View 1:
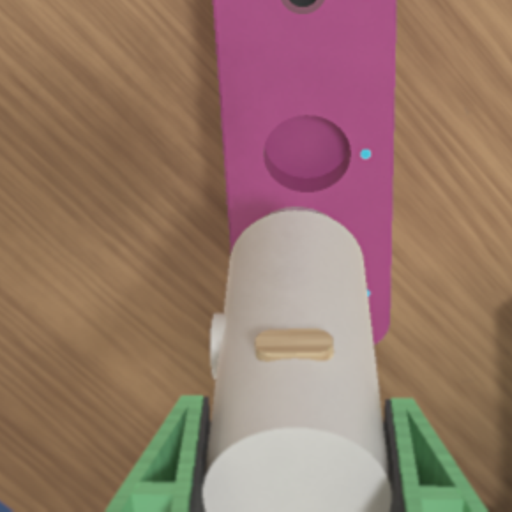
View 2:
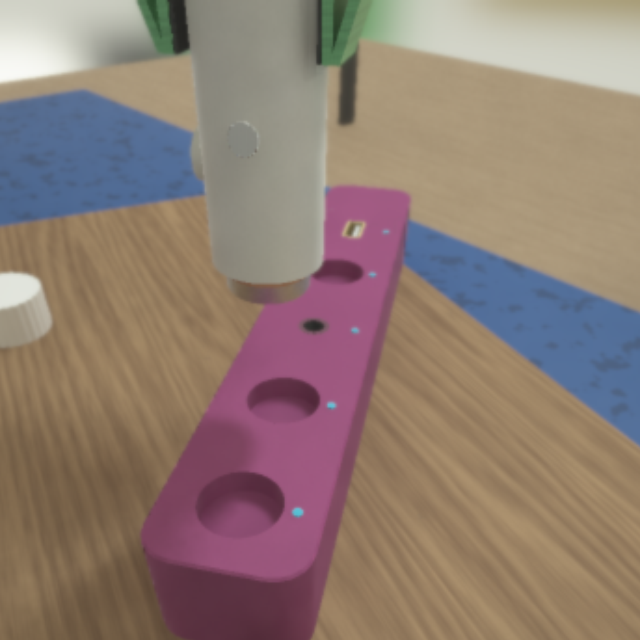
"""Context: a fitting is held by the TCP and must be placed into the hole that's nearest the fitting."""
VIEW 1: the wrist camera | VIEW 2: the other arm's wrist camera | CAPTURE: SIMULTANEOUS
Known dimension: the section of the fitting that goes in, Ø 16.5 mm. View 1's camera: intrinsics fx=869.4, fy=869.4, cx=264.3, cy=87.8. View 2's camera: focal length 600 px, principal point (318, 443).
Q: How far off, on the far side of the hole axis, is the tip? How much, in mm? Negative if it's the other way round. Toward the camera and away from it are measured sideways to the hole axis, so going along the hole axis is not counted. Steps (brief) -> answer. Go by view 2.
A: View 2: tip at (268, 284), hole at (283, 399)
View 1: tip at (296, 246), hole at (307, 154)
Let g be the gap along the axis, d the offset away from view 2's camera, and s the offset to the right in view 2
s ≈ -2.4 mm
In view 2 it looks 23.0 mm out along the axis: 0.78 g + 0.62 d + 0.01 s = 23.0
In view 1 it looks 15.3 mm out along the axis: 0.48 g - 0.84 d - 0.24 s = 15.3
Solving: g = 29.9 mm, d = -0.5 mm
Final answer: -0.5
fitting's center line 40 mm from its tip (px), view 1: (296, 432)
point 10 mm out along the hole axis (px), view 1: (307, 180)
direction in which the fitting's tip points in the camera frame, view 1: [0.03, -0.41, 0.91]
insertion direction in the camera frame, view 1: [0.03, -0.41, 0.91]
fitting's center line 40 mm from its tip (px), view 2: (260, 49)
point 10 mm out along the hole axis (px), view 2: (282, 364)
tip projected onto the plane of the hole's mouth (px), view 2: (273, 401)
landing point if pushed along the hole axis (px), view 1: (296, 160)
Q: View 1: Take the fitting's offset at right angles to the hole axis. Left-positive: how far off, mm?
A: 2.1 mm
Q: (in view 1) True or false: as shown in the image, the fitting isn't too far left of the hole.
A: False
